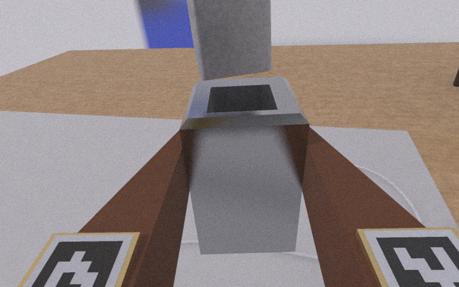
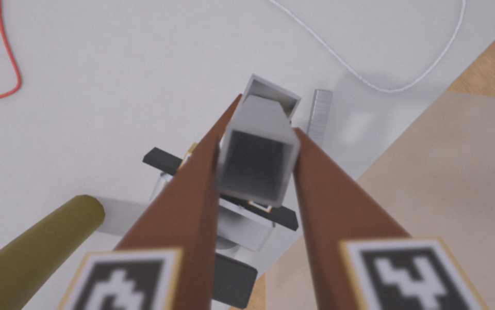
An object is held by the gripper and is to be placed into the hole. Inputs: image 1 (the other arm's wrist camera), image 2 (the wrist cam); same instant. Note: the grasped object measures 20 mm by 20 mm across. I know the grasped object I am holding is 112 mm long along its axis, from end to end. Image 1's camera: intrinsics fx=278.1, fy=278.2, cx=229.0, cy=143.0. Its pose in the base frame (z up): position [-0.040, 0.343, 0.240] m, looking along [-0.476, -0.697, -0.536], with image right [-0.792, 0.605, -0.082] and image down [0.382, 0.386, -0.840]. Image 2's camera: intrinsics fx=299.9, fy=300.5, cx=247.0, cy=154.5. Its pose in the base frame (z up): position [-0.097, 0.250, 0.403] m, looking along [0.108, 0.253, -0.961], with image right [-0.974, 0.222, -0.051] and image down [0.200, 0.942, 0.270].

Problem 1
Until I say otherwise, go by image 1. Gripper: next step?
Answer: Tilt the object's rear end 2 degrees right, pivoting on its tip. Turn it 11 degrees clockwise, as seen from its rear end. Move the object 2.6 mm right and 0.6 mm toward the camera. Then guide it straight in.
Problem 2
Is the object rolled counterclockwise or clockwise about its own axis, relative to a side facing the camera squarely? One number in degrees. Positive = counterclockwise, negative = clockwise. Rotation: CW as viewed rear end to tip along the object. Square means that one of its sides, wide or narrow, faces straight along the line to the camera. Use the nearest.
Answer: +9
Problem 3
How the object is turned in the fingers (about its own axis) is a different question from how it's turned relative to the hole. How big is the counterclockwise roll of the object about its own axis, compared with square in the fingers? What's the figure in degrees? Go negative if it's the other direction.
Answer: -18
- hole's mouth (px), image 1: (240, 97)
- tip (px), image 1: (231, 65)
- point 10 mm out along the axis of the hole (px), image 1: (239, 66)
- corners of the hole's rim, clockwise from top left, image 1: (210, 87), (269, 84), (277, 109), (206, 112)
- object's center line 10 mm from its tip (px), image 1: (228, 31)
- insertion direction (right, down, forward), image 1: [0.05, 0.84, 0.53]
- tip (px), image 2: (260, 114)
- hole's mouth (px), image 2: (263, 114)
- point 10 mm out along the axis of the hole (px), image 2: (264, 116)
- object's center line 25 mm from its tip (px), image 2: (260, 119)
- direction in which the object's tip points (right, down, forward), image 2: [0.06, -0.26, 0.96]
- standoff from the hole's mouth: 10.1 mm
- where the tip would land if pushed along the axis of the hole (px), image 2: (260, 111)
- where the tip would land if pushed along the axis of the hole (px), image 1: (232, 96)
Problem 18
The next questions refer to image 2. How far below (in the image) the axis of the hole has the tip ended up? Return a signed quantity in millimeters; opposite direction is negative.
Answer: -1.7
